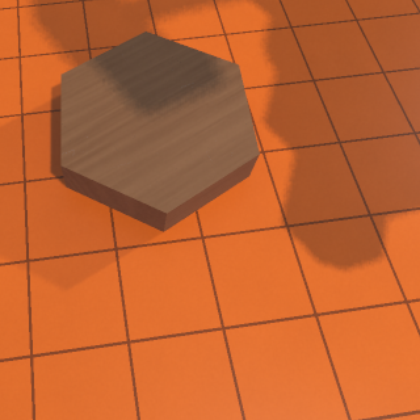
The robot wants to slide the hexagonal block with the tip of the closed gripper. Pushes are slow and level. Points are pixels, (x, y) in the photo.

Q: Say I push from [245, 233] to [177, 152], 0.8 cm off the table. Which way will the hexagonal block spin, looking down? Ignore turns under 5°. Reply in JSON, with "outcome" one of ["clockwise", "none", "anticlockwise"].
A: {"outcome": "none"}
